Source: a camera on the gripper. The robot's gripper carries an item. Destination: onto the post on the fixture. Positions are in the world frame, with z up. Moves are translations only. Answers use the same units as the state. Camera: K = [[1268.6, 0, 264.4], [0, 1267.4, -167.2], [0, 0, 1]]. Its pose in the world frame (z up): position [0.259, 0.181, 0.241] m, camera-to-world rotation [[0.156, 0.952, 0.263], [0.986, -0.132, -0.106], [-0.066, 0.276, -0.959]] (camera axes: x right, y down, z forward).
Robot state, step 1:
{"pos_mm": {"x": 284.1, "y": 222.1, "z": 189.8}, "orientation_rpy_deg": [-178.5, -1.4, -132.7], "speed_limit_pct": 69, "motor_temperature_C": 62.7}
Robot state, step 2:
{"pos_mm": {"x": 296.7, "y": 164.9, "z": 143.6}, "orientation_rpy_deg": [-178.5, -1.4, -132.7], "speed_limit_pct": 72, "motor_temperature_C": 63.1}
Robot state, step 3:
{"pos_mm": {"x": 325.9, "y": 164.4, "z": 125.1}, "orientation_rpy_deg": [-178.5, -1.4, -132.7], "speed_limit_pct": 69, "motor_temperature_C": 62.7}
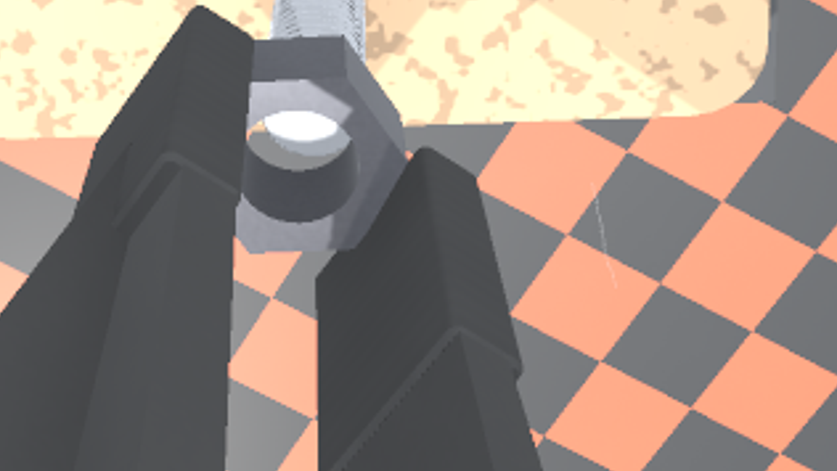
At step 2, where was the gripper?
{"x": 296.7, "y": 164.9, "z": 143.6}
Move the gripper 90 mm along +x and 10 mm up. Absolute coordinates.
{"x": 415.9, "y": 164.4, "z": 135.1}
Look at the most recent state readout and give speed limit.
69%
